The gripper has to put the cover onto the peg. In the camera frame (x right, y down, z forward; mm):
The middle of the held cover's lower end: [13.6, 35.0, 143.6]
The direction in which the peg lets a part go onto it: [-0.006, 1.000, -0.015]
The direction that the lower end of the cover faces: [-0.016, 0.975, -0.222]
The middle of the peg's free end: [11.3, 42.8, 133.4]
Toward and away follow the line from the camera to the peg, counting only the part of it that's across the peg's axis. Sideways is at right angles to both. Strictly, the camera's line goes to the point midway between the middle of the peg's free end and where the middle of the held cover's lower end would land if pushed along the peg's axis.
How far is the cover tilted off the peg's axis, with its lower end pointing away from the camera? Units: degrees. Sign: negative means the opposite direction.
-12
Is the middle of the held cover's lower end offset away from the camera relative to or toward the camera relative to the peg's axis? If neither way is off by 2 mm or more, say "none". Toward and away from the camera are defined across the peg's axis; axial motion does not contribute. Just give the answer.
Away
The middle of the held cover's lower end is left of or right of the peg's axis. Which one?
Right
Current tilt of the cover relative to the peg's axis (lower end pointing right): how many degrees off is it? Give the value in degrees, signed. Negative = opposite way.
1
